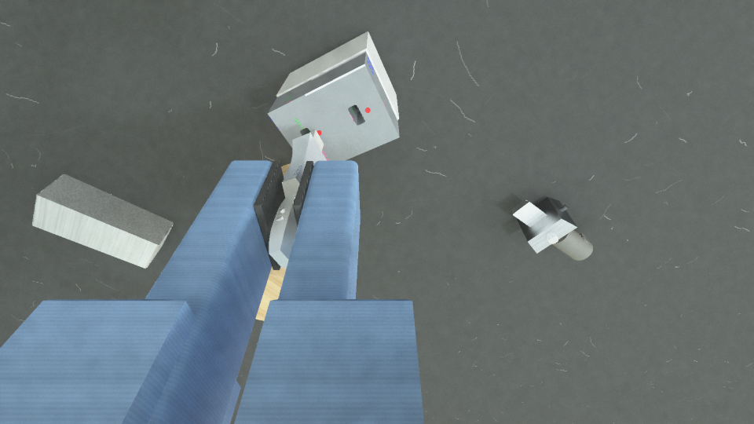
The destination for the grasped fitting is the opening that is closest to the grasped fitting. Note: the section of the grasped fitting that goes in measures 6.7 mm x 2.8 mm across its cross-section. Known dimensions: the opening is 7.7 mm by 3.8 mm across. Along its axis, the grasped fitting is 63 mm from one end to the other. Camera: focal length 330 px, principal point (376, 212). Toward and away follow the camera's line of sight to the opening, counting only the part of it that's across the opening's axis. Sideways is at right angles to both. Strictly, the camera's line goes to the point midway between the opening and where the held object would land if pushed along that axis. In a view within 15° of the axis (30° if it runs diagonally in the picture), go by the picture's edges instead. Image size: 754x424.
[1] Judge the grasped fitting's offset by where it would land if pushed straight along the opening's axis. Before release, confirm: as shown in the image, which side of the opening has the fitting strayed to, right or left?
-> Right
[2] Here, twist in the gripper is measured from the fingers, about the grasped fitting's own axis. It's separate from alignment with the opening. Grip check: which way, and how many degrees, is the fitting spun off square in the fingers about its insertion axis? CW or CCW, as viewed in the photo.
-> CCW 22°
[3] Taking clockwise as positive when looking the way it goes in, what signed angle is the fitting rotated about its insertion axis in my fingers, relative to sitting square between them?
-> -22°
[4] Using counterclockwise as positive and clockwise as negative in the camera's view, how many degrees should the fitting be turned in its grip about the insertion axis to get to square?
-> -22°
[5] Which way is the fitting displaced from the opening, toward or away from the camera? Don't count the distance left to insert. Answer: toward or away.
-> toward
